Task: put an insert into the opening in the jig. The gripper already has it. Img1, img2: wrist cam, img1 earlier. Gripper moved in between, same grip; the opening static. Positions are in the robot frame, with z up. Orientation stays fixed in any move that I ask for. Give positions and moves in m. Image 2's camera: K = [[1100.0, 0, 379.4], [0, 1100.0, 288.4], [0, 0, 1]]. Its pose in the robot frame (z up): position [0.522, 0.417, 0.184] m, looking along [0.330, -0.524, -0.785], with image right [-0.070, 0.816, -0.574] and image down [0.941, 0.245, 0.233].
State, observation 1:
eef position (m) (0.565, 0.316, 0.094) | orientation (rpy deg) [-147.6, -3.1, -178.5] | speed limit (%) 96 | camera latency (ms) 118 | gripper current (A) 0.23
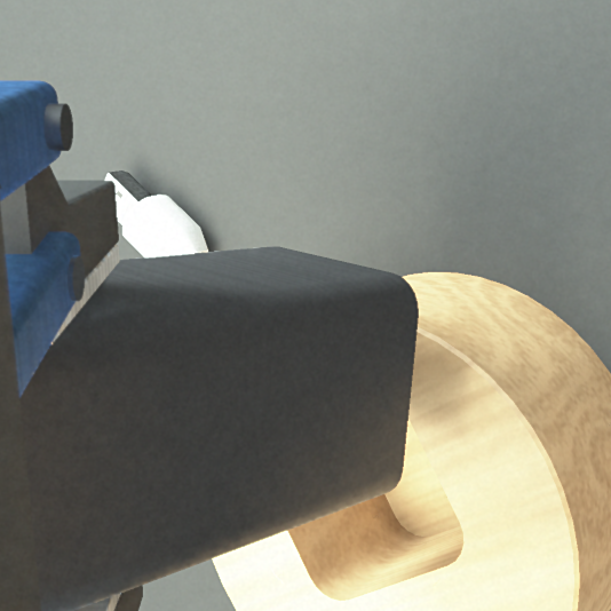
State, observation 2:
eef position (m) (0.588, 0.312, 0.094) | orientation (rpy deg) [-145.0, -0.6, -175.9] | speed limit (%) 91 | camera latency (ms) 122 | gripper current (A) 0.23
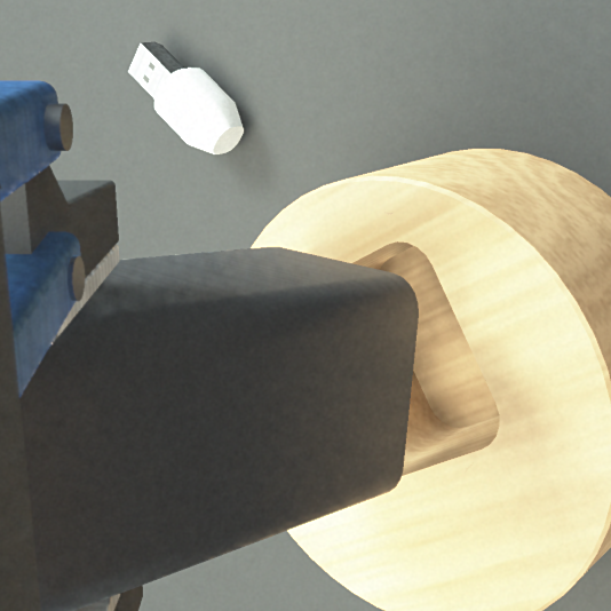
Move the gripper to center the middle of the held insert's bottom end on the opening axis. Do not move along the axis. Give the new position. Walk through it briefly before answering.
Now at (0.588, 0.312, 0.094)
Move by (0.004, 0.002, 0.000)
x: 0.588 + 0.004 = 0.592
y: 0.312 + 0.002 = 0.314
z: 0.094 + 0.000 = 0.094
Final answer: (0.592, 0.314, 0.094)
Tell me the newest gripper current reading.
0.23 A
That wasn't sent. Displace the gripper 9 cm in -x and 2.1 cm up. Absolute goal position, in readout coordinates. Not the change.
(0.498, 0.312, 0.115)
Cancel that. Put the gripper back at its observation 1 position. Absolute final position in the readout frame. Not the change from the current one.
(0.565, 0.316, 0.094)
